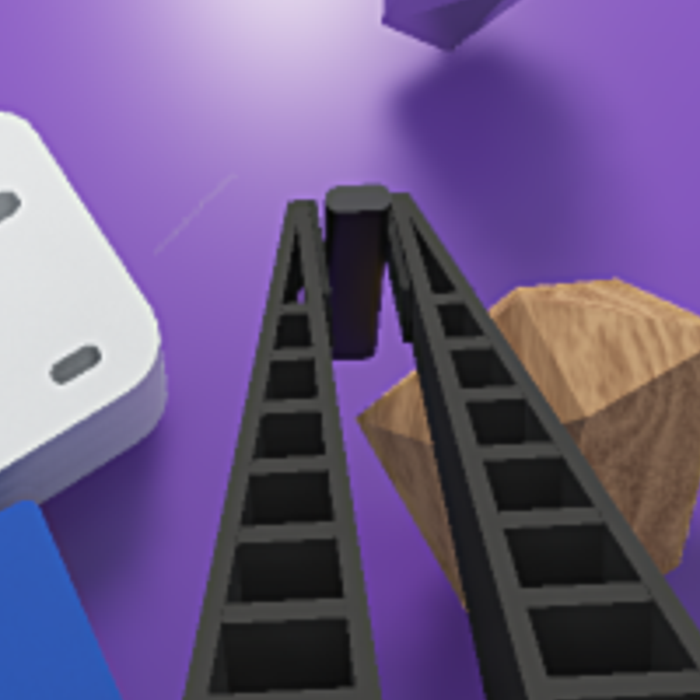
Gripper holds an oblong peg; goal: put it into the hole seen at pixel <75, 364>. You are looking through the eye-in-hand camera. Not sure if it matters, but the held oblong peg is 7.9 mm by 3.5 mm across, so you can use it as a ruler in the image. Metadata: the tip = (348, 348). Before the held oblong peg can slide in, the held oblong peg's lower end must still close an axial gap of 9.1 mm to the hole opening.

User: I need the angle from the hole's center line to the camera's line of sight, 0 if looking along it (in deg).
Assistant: 26.3
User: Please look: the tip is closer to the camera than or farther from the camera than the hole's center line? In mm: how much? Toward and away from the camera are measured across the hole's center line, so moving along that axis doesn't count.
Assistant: 6.2 mm closer
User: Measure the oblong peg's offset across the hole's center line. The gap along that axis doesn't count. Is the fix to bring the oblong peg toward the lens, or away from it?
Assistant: Away from the lens, 6.2 mm.
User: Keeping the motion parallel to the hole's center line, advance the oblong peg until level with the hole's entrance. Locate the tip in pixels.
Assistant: (346, 377)
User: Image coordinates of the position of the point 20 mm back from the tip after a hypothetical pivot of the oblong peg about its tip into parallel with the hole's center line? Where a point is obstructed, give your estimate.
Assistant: (353, 276)
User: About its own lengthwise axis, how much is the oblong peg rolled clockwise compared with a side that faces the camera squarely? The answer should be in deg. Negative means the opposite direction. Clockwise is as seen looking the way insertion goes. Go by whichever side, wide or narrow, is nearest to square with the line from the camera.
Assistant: -10.1
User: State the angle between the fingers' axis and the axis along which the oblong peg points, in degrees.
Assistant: 64.6
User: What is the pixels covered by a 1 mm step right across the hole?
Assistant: 6.8
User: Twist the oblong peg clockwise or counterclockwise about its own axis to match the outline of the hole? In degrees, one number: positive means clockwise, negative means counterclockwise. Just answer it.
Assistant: -30.2
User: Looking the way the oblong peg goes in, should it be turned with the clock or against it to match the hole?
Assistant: Against it
